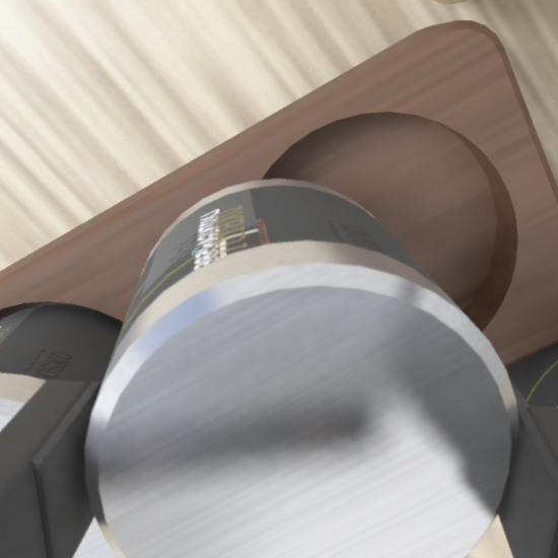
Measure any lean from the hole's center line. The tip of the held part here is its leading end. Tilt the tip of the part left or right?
Right
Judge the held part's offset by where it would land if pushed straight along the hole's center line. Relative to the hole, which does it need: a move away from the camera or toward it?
toward
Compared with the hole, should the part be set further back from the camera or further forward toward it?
Further forward
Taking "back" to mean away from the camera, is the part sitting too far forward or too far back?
too far back
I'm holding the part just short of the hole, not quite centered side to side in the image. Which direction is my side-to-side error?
Leftward.
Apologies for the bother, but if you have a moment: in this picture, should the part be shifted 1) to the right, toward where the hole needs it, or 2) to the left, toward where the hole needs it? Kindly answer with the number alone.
1
